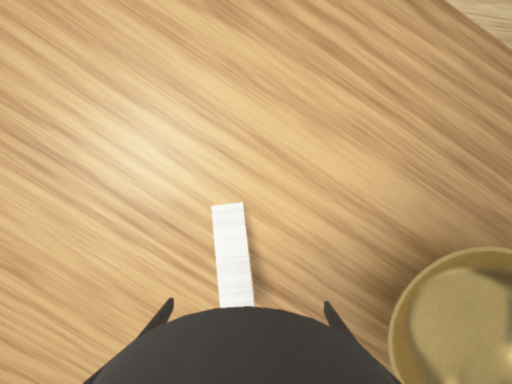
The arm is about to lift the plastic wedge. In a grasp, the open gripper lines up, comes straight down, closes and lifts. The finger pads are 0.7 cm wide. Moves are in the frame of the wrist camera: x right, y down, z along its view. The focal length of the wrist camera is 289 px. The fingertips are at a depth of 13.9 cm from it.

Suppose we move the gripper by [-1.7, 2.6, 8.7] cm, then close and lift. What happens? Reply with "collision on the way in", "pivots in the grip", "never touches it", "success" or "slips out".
success

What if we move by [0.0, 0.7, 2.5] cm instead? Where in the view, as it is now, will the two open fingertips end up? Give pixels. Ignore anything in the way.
[186, 298] and [313, 301]

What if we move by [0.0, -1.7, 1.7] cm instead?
[182, 259] and [316, 262]

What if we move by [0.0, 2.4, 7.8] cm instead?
[203, 295] and [299, 297]

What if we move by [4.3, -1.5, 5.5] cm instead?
[260, 248] and [367, 251]
